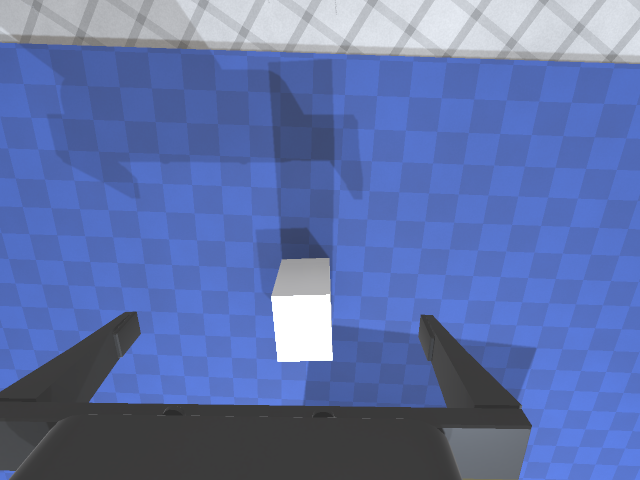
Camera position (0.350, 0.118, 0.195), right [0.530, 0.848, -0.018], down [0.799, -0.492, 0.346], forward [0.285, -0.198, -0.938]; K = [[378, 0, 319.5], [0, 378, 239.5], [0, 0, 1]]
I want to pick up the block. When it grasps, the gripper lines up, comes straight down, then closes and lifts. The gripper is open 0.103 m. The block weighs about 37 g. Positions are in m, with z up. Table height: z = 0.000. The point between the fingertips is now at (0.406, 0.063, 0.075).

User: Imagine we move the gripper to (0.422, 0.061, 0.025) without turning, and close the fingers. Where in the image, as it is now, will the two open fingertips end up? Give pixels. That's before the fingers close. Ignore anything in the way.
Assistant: (204, 292) and (408, 294)

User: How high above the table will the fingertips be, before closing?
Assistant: 0.025 m

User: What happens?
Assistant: It's held firmly, and lifts cleanly.

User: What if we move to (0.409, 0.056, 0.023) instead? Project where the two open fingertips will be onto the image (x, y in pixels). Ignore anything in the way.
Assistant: (181, 275) and (385, 277)

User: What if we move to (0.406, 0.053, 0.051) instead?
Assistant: (148, 301) and (385, 304)

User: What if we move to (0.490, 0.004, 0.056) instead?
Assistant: (178, 474) and (380, 478)
